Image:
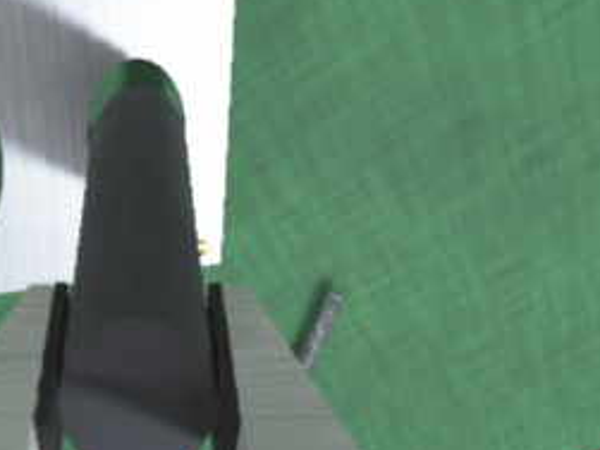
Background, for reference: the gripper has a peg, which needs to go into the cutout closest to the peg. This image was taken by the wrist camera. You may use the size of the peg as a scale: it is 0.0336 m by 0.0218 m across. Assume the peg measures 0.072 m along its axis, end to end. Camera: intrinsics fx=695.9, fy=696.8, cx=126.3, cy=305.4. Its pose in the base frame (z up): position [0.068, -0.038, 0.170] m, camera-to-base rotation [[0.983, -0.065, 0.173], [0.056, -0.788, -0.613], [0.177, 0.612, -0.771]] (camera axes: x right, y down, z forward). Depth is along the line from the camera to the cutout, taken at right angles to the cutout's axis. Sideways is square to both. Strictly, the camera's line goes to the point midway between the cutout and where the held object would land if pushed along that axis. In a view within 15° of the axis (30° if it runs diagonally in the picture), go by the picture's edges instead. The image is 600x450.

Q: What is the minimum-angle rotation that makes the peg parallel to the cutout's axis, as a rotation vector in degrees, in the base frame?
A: [-2, 11, 0]
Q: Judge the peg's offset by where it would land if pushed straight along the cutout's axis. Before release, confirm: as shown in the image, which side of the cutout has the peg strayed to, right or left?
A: Left
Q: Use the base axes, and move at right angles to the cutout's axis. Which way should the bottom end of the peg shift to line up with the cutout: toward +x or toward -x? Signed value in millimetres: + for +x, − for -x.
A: 2
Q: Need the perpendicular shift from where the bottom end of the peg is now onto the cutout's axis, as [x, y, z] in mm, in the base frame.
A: [1.7, 1.2, 0.0]
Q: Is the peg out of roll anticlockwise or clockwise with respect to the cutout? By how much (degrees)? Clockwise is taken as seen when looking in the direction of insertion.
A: 2.0 deg clockwise
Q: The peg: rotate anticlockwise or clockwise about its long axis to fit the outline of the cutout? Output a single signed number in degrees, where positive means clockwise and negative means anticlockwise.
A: -2.0
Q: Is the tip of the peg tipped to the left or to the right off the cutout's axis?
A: Right
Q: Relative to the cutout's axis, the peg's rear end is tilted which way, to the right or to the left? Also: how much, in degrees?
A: 10.9 deg left
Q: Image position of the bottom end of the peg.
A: [138, 160]
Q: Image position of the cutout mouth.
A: [137, 134]
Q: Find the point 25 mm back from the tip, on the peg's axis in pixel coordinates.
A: [138, 223]
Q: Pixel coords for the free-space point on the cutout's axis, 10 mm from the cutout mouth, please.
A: [146, 153]
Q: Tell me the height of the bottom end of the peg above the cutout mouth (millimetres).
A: 11
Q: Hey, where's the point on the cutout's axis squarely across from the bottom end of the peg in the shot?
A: [146, 155]
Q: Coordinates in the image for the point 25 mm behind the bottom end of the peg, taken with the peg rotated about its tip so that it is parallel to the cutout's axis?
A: [163, 219]
